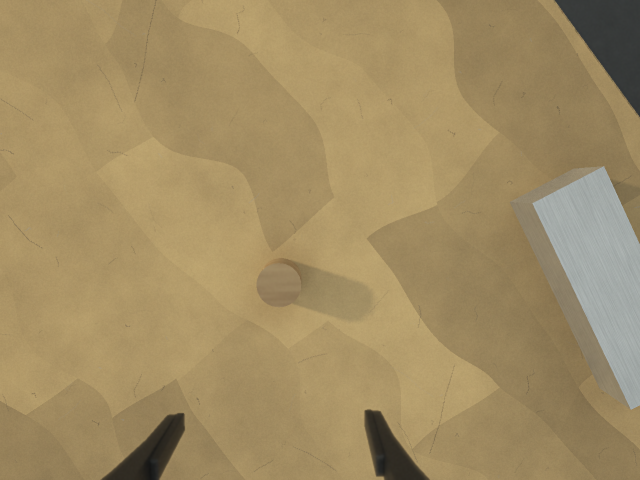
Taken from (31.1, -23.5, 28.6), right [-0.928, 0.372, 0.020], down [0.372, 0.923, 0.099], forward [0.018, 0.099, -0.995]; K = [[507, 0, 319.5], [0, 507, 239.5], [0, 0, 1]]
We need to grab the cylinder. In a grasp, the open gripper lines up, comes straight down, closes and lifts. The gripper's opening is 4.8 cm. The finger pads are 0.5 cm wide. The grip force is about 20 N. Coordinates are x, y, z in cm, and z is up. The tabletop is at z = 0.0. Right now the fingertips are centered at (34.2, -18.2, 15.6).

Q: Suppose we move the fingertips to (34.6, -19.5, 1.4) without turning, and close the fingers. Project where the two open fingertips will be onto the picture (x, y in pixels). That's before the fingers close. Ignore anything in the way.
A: (233, 283) and (321, 282)

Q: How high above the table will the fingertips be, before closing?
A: 1.4 cm

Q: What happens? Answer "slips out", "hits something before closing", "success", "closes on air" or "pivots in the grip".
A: success

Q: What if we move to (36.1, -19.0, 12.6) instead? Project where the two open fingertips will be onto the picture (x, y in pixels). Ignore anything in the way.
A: (144, 378) and (292, 375)

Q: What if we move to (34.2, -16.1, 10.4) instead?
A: (241, 408) and (370, 406)
